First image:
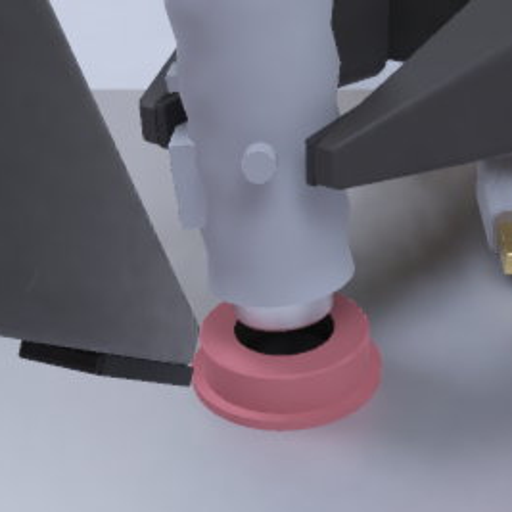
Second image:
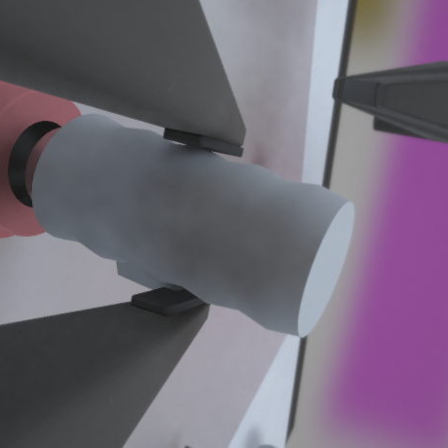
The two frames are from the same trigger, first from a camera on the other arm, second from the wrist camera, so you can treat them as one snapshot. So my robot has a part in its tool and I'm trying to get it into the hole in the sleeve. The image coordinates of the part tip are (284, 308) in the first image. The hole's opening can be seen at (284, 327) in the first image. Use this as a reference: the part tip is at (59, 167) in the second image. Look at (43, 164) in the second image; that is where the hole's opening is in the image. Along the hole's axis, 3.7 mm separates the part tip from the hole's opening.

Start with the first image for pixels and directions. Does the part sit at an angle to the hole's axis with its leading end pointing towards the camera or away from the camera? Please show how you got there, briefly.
Leading end at (284, 308)
30 mm back along its center line: (263, 126)
If it were straight, that would be at (274, 132)
The difference has a component of 8.3 px away from the camera
At about 2.8 px/mm, that's 8.3 / 2.8 = 3.0 mm
Its tail end leans asin(3.0 / 30) = 6° that way, so its leading end points towards the camera
Final answer: towards

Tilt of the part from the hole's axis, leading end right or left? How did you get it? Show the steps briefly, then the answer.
Leading end at (284, 308)
30 mm back along its center line: (263, 126)
If it were straight, that would be at (274, 132)
The difference has a component of 10.8 px left
At about 6.83 px/mm, that's 10.8 / 6.83 = 1.6 mm
Its tail end leans asin(1.6 / 30) = 3° that way, so its leading end points right
Final answer: right
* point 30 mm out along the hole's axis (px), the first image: (275, 155)
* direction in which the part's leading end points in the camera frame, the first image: [0.10, 0.83, 0.55]
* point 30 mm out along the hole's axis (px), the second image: (184, 198)
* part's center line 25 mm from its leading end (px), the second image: (170, 209)
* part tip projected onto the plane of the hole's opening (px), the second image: (43, 164)
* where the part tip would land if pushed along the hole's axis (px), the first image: (284, 327)

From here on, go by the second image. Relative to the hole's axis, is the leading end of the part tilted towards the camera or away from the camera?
away

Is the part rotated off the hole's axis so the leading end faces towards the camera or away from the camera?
away
